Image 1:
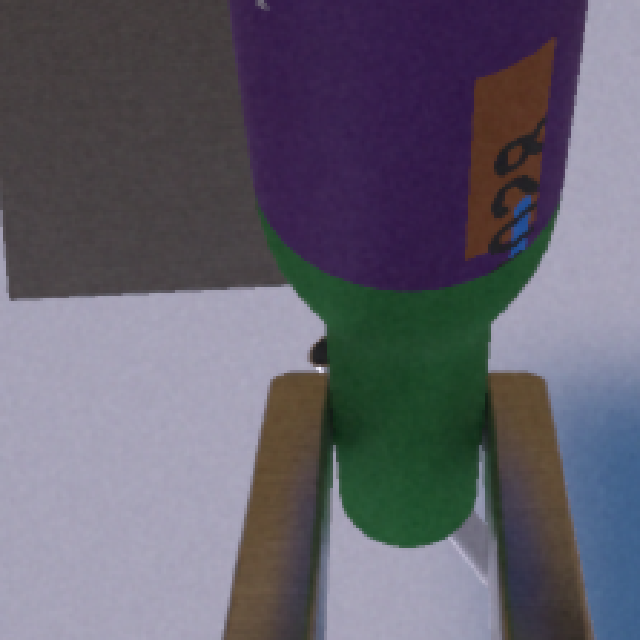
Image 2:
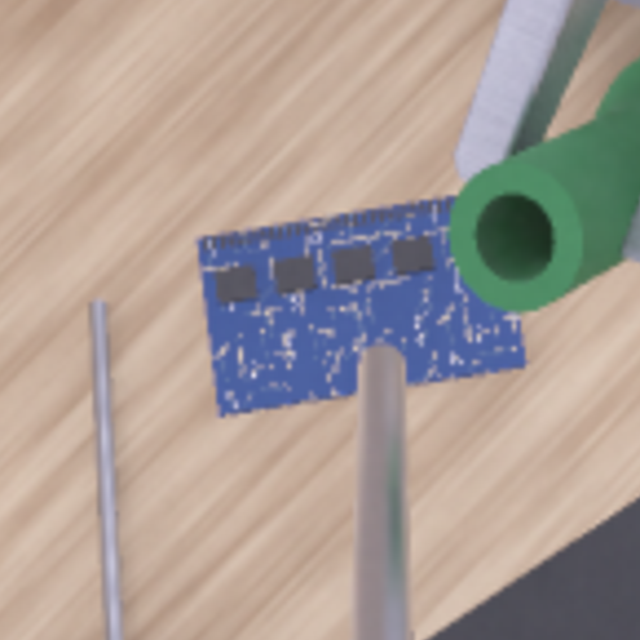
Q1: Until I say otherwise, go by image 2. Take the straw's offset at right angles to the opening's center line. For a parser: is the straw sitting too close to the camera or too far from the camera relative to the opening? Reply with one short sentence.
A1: It is too far from the camera.
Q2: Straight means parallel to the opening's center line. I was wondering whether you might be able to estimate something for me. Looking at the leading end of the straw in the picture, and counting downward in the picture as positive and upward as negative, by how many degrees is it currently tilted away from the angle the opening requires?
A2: -13°
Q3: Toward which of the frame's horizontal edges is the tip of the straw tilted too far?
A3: Toward the top edge
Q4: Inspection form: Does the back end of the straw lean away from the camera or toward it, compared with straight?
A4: The back end leans 24° toward the camera.
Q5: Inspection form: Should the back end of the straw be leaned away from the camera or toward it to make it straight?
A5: The back end should be leaned 24° away from the camera.
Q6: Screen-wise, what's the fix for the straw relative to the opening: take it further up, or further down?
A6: Take it further up on the screen.
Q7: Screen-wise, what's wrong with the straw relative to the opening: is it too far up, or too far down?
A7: It's too far down on the screen.
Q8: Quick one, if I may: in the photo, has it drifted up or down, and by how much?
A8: Down, 4.8 mm
